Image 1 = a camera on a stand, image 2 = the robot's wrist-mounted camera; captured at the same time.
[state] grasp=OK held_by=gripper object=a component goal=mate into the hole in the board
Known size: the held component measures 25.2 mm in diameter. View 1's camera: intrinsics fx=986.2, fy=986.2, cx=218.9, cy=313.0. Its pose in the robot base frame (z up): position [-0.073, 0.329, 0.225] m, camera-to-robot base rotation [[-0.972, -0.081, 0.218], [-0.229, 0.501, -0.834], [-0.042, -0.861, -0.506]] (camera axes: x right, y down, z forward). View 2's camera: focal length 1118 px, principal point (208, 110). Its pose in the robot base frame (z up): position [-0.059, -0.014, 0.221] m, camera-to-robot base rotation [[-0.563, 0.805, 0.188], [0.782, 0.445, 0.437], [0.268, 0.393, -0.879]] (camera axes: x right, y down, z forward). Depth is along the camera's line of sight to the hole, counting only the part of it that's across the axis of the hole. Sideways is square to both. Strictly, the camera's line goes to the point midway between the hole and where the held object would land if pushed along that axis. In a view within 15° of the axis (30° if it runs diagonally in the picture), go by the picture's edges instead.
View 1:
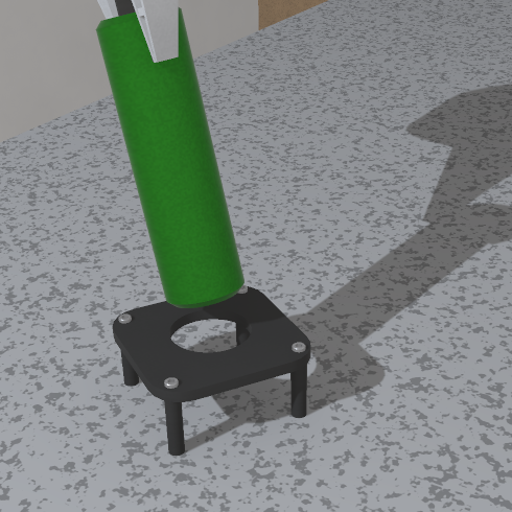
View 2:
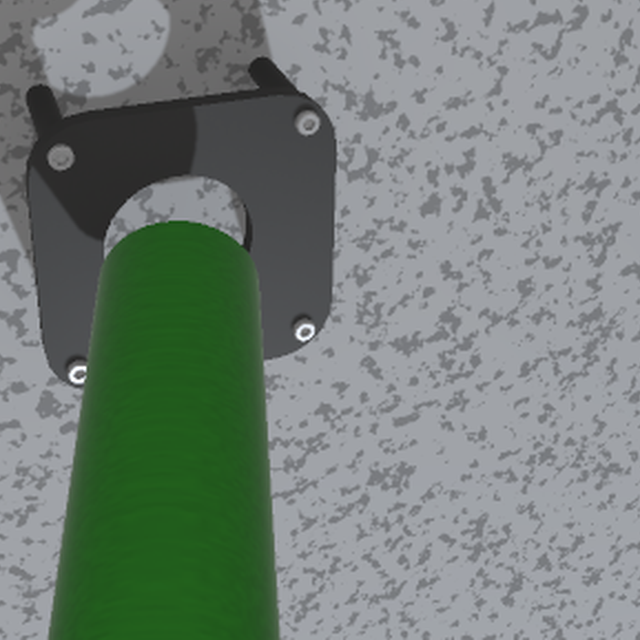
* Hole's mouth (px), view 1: (210, 330)
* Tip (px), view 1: (206, 295)
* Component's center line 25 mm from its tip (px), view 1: (187, 219)
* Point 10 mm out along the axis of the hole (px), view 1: (208, 302)
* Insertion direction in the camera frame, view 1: [0.04, 0.86, 0.51]
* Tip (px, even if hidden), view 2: (179, 278)
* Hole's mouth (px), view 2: (179, 244)
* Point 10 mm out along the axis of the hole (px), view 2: (194, 275)
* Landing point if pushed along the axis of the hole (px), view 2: (163, 244)
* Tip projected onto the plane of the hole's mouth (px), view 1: (208, 325)

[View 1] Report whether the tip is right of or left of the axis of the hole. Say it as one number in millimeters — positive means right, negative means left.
-0.6

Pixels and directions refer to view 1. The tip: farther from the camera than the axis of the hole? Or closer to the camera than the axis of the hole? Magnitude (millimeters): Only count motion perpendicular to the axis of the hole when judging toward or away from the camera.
2.8 mm farther

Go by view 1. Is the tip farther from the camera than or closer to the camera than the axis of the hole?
Farther

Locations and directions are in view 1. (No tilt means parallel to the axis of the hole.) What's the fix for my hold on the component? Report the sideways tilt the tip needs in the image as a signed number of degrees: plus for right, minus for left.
-10°

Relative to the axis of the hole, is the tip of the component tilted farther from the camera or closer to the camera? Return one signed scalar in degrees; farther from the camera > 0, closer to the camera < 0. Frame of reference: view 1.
-13

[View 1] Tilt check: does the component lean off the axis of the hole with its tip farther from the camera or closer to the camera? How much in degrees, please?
13 deg closer
